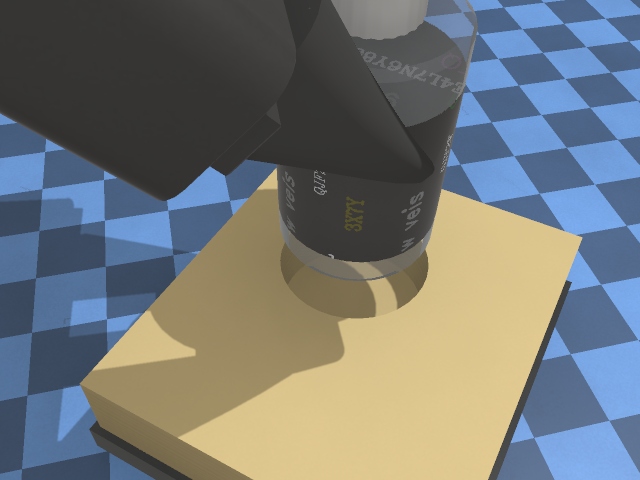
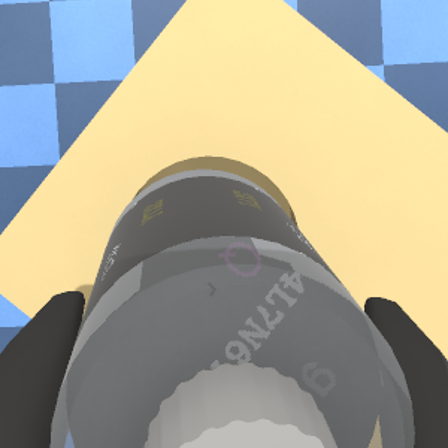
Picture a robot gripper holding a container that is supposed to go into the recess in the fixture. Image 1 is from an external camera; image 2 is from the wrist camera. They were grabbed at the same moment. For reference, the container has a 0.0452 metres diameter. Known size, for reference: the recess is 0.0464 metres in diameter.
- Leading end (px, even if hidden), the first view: [355, 222]
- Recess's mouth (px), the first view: [354, 259]
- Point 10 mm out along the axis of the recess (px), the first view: [355, 237]
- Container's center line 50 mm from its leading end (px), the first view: [366, 90]
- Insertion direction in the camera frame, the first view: [0.00, 0.69, 0.72]
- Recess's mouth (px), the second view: [209, 245]
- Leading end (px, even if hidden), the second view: [202, 263]
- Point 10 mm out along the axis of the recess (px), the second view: [208, 257]
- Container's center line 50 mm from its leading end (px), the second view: [221, 365]
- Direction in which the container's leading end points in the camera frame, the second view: [-0.07, -0.04, 1.00]
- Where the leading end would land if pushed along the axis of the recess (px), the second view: [204, 245]
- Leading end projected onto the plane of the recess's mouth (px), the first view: [353, 256]
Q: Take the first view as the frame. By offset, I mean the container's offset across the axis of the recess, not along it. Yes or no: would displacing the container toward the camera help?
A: Yes
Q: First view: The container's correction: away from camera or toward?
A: Toward the camera.
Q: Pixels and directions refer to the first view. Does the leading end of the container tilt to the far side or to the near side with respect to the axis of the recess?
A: Far side
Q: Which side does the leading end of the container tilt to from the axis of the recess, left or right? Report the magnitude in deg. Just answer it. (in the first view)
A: Left, 1.3°
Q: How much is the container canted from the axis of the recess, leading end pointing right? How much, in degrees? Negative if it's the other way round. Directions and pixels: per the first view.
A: -1.3
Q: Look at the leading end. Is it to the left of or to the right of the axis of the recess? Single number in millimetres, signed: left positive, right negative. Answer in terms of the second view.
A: +1.3
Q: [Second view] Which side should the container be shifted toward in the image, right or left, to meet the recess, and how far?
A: Right, 1.3 mm
